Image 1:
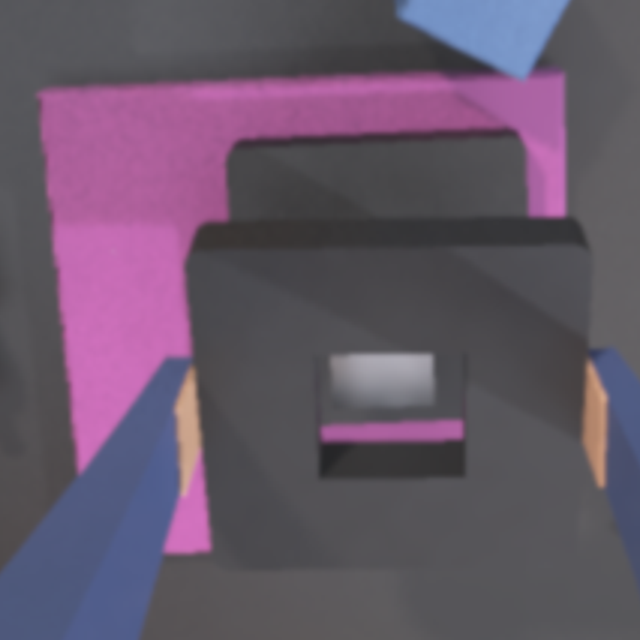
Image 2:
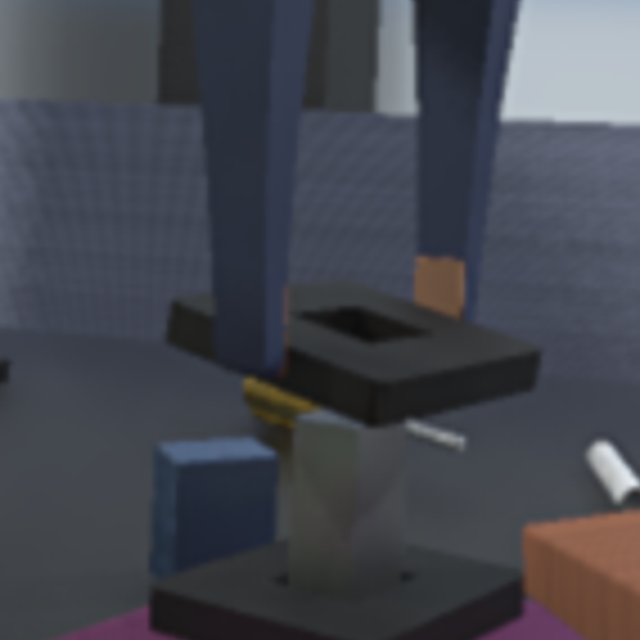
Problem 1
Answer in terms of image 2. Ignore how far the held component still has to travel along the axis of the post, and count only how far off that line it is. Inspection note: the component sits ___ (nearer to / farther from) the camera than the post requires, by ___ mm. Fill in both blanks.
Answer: Farther from, 1.5 mm
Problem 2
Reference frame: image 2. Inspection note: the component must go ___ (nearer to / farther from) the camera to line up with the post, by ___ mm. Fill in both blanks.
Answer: Nearer to, 1.5 mm
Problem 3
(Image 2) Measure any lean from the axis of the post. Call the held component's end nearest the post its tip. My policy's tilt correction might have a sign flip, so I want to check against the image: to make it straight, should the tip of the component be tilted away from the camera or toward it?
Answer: The tip should be tilted toward the camera.
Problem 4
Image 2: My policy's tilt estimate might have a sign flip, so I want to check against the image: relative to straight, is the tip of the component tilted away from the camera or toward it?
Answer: The tip is tilted away from the camera.
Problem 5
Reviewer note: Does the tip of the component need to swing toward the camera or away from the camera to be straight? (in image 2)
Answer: The tip needs to swing 7° toward the camera.
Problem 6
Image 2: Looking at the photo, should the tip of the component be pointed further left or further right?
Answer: It should be pointed further right.
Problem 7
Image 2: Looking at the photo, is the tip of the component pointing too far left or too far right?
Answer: It's pointing too far left.
